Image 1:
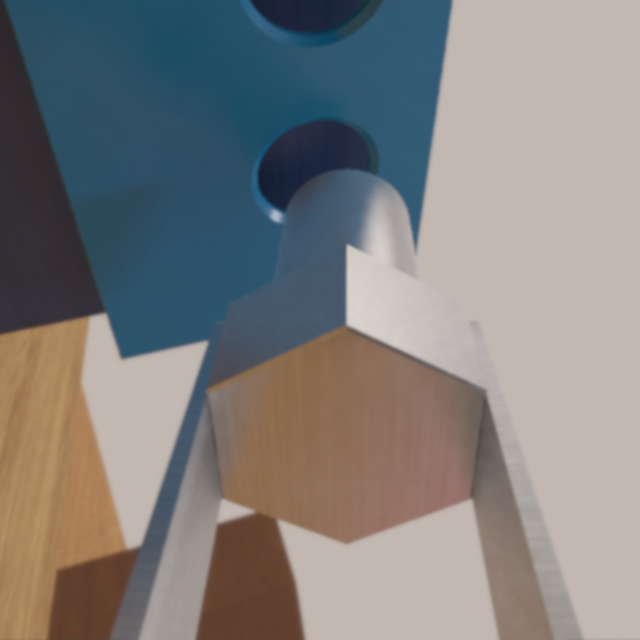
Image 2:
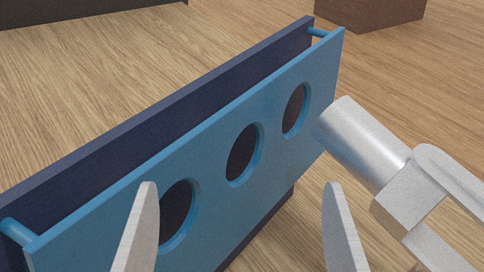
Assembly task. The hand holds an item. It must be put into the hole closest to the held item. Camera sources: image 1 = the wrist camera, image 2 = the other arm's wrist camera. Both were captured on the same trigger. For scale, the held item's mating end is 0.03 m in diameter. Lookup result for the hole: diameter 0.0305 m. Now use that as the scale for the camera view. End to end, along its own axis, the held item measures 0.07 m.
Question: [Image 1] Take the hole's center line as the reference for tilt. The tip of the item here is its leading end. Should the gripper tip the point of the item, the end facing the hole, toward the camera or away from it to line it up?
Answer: Toward the camera

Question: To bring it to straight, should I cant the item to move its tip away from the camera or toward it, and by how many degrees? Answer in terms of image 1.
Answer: Tip toward the camera, 19°

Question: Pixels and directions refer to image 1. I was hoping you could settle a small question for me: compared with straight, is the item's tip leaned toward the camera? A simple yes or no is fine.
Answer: No

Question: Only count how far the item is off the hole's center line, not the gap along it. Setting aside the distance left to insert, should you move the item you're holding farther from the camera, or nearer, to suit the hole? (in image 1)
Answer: Nearer

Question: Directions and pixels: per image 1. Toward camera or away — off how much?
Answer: 2.9 mm away from the camera.

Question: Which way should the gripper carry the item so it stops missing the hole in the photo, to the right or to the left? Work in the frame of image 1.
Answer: It should carry it to the left.

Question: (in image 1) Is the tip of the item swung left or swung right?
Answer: It's swung right.

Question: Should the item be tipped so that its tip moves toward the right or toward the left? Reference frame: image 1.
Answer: Its tip should move toward the left.
